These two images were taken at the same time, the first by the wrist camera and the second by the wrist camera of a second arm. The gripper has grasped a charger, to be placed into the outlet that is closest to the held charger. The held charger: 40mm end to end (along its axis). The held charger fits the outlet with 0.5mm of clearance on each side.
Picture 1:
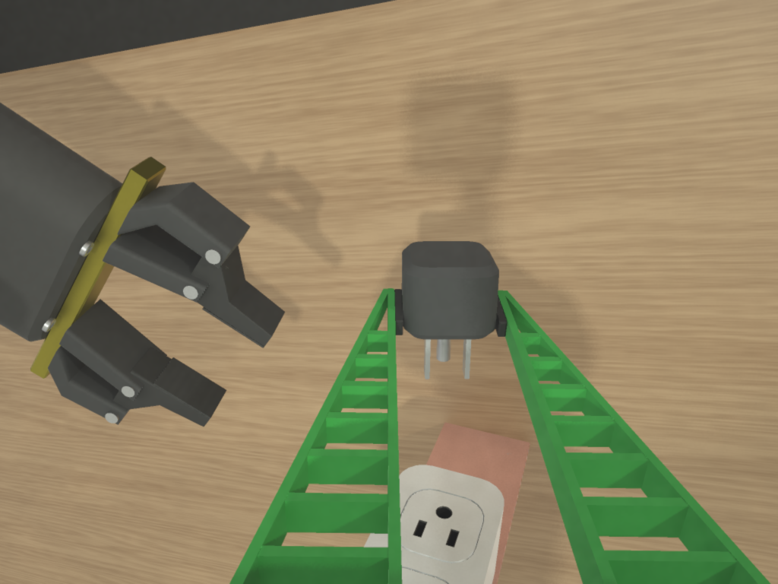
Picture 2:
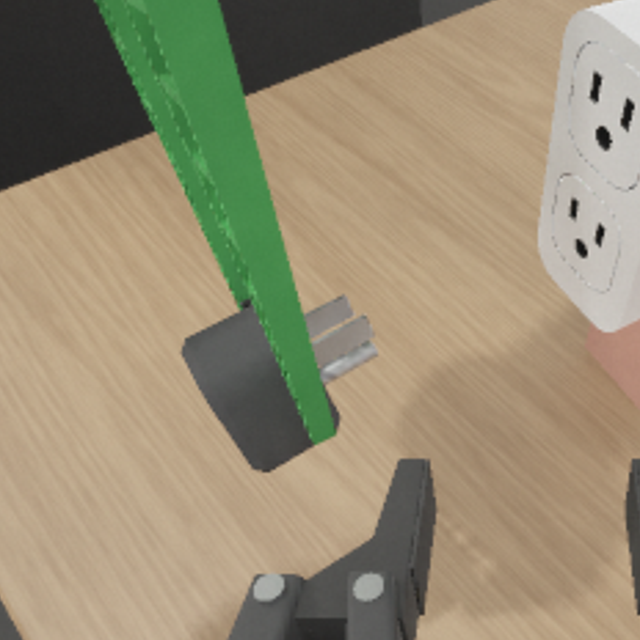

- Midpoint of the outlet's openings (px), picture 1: (439, 523)
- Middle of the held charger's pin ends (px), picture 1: (444, 367)
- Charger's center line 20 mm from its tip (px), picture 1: (446, 312)
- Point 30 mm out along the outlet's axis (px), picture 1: (444, 462)
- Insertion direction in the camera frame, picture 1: [-0.02, 0.90, 0.44]
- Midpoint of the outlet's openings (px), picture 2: (583, 234)
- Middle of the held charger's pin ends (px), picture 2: (366, 330)
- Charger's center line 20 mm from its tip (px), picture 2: (294, 369)
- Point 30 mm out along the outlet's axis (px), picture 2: (499, 270)
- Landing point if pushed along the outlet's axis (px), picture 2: (589, 235)
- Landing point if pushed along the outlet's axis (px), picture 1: (433, 524)

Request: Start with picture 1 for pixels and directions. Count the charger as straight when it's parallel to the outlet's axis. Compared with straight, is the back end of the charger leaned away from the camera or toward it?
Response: Away from the camera

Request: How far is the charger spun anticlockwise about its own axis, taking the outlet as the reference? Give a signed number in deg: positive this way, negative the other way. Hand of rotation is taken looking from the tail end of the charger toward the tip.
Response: +20

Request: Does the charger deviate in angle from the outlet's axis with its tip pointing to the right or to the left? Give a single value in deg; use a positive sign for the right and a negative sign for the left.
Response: +2

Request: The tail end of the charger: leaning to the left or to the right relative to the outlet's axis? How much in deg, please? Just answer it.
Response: 2 degrees left

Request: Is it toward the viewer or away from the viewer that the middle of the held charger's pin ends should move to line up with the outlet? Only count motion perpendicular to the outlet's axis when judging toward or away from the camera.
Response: Away
